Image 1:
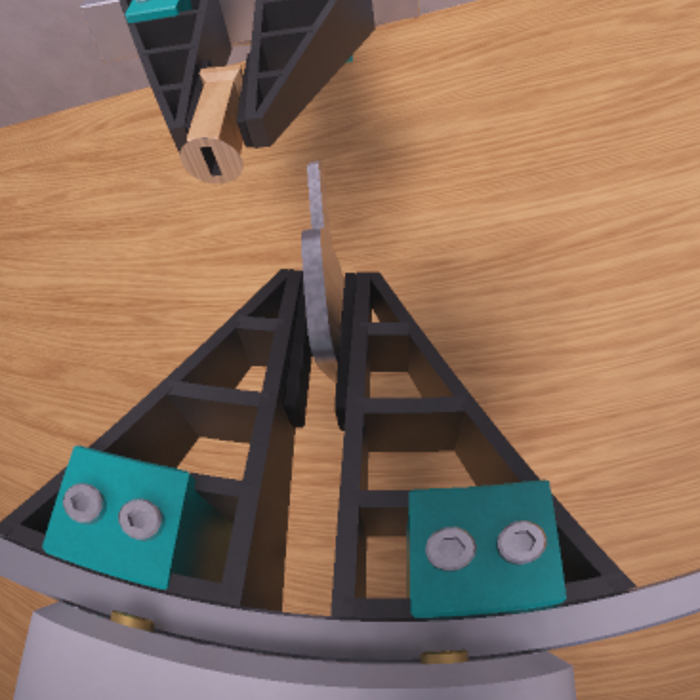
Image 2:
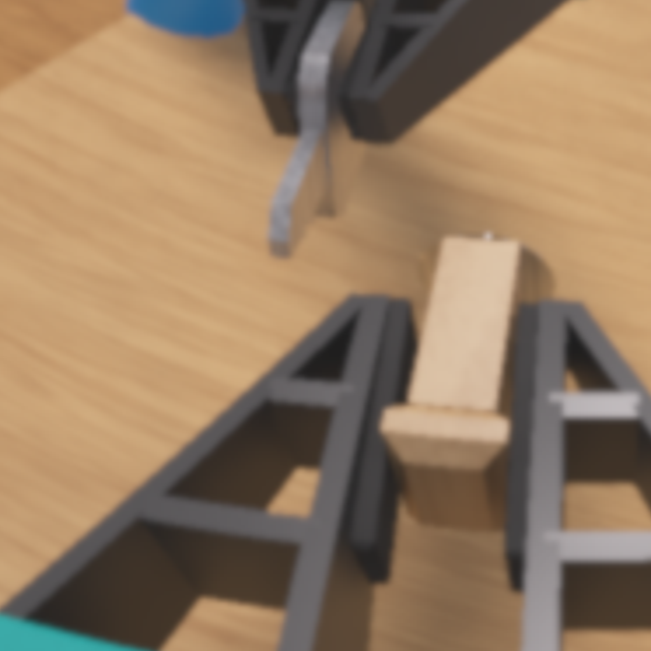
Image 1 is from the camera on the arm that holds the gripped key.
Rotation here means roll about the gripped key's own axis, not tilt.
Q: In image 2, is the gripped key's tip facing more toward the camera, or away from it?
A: toward
